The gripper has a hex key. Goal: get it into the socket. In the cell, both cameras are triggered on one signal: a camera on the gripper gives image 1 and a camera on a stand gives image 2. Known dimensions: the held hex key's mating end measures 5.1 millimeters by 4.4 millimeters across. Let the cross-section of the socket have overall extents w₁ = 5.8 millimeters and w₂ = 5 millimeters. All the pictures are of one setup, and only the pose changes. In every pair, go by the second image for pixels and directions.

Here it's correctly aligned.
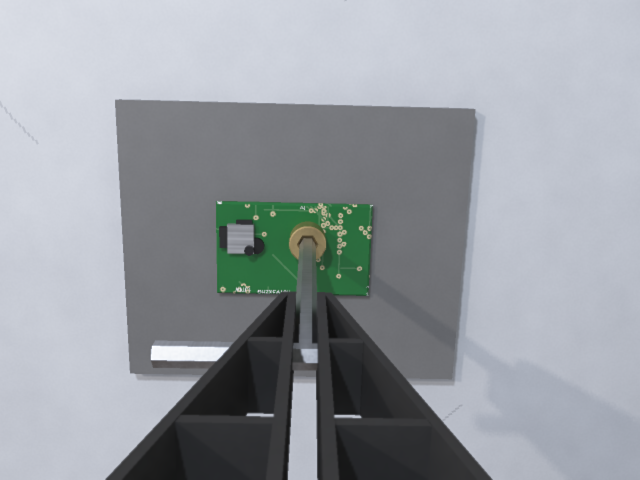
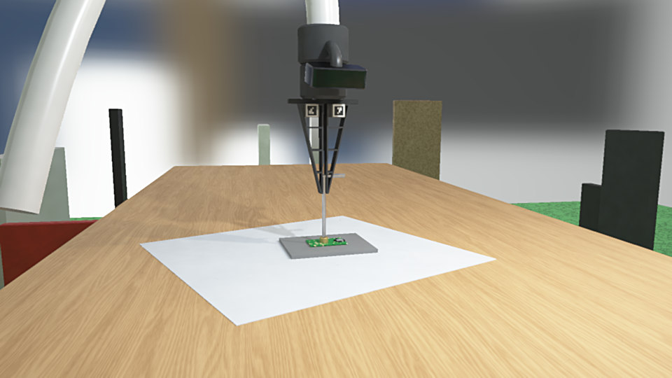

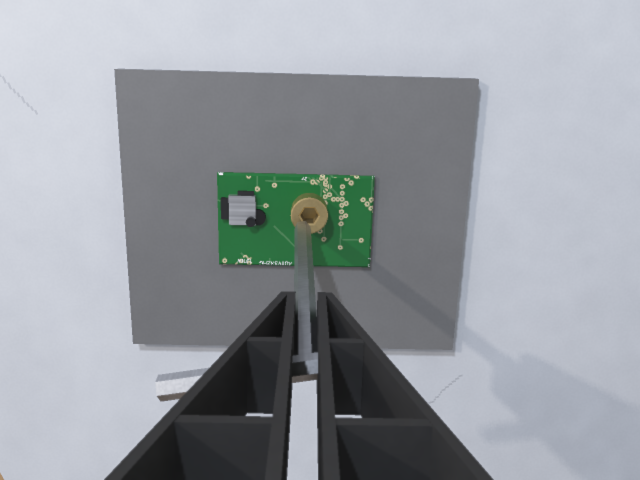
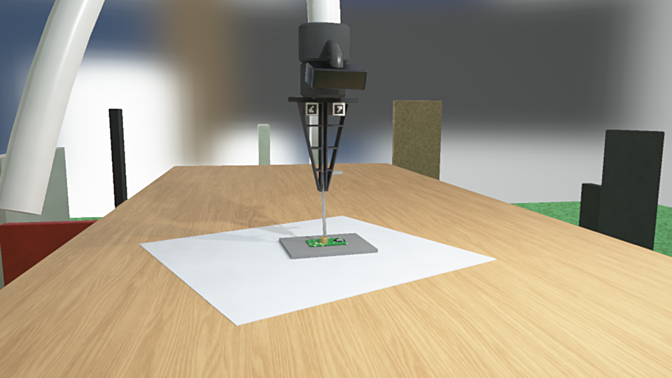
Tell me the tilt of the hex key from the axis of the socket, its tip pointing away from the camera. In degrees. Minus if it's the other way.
-2

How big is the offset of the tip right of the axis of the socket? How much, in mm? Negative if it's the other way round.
1.2
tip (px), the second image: (324, 234)
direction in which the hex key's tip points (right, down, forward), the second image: [0.04, 0.99, 0.10]

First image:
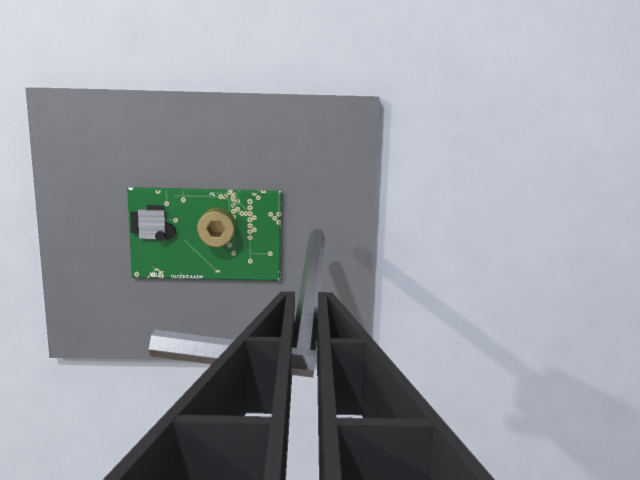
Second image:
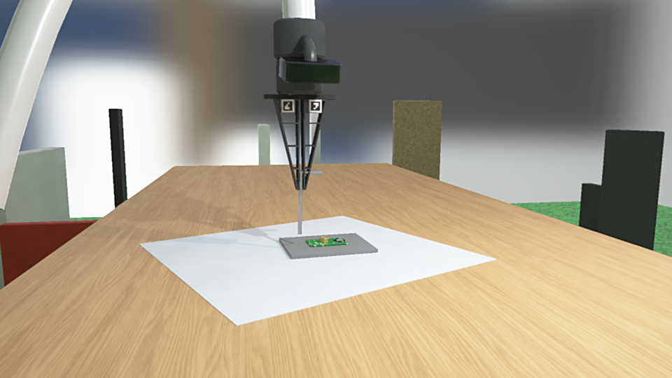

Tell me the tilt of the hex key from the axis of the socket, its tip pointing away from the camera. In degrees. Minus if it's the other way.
-4

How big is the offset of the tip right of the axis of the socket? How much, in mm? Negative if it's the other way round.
-32.0
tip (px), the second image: (299, 234)
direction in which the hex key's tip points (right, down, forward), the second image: [-0.03, 1.00, 0.08]

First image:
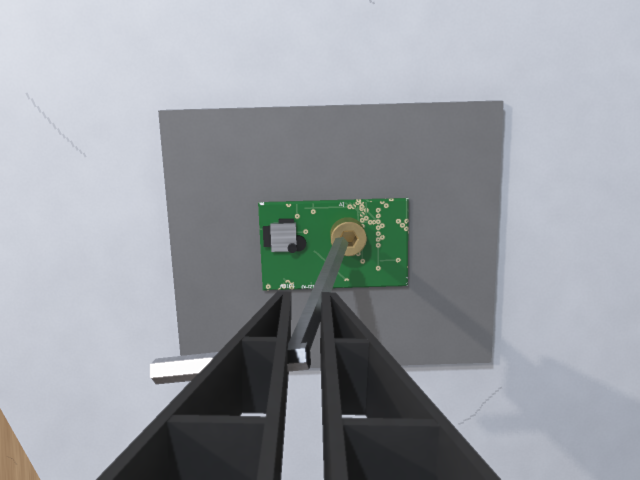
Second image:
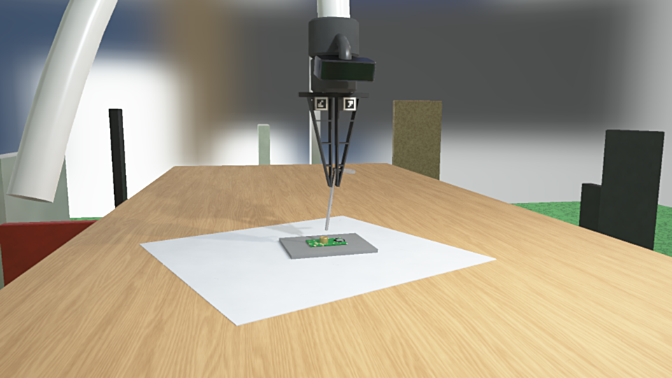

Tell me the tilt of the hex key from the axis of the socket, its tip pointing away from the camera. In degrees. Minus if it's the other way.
-2

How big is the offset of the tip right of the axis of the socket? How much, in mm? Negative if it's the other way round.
3.2
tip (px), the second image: (326, 230)
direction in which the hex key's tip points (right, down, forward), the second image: [-0.15, 0.98, 0.10]

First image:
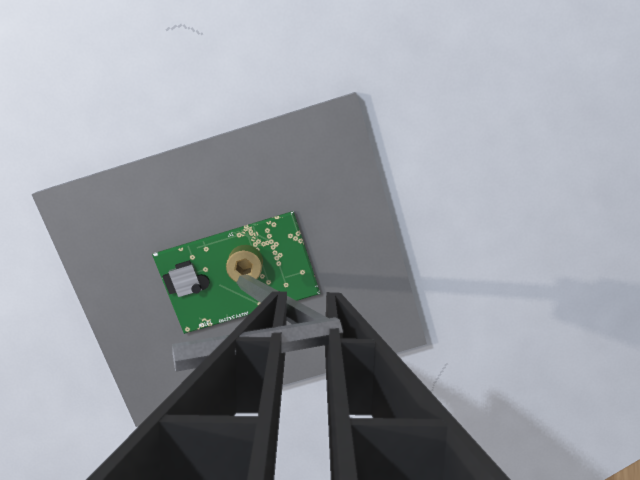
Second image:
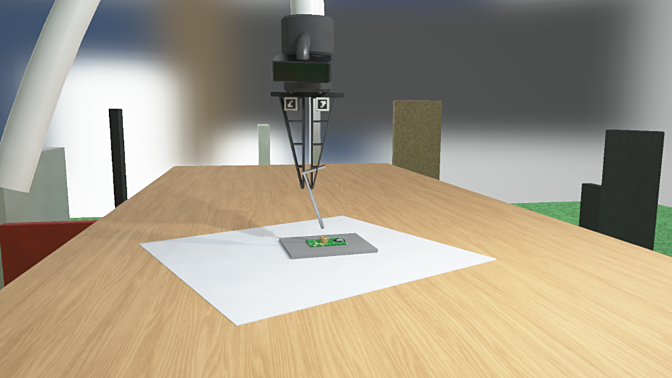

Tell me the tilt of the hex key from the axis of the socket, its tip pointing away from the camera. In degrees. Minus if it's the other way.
12

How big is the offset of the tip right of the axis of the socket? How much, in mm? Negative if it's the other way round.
-1.1
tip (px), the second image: (322, 228)
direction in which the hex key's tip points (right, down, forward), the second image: [0.28, 0.89, 0.35]
